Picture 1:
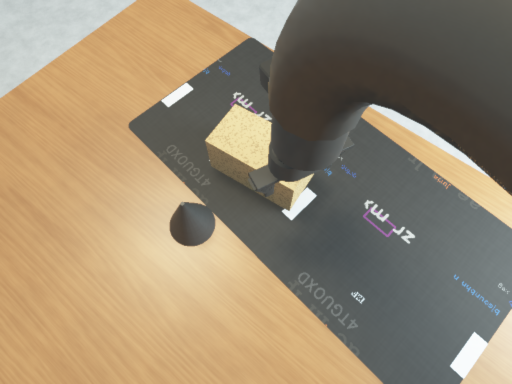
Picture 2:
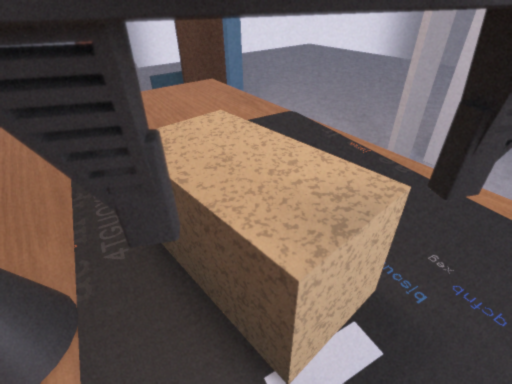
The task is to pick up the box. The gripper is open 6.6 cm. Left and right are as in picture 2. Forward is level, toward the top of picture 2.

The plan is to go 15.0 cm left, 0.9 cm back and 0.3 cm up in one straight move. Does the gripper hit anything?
No
